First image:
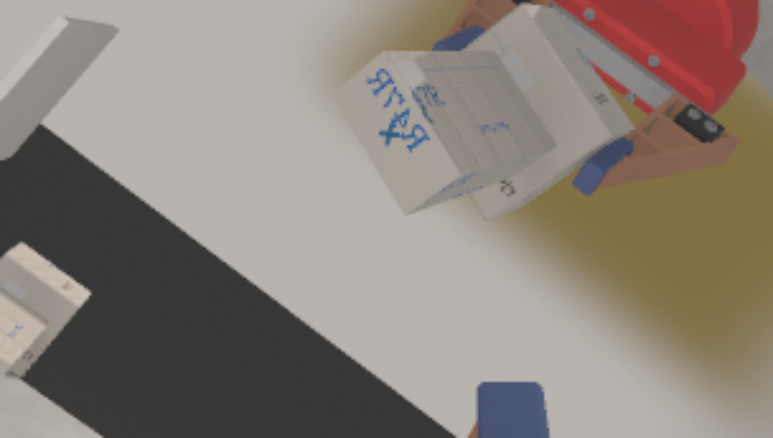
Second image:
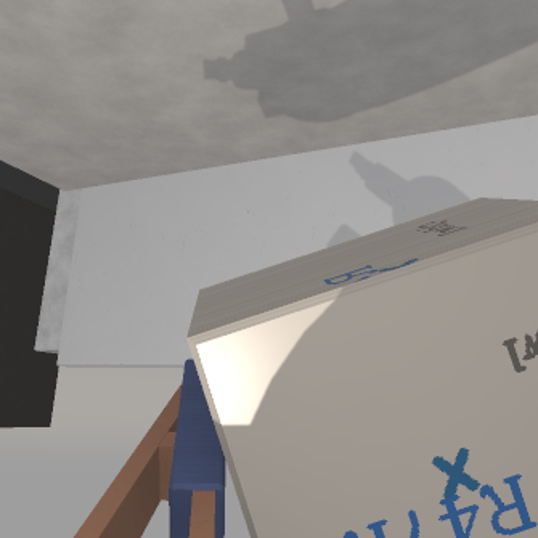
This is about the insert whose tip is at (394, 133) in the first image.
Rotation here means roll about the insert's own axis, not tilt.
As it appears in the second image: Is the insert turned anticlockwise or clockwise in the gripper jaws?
Anticlockwise
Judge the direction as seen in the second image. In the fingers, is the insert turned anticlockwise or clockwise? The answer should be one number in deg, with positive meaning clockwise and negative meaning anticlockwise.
-19
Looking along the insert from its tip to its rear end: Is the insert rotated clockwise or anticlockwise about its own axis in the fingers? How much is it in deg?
19 degrees clockwise
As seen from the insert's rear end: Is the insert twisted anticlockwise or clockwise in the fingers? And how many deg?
19 degrees anticlockwise
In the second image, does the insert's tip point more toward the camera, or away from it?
Away
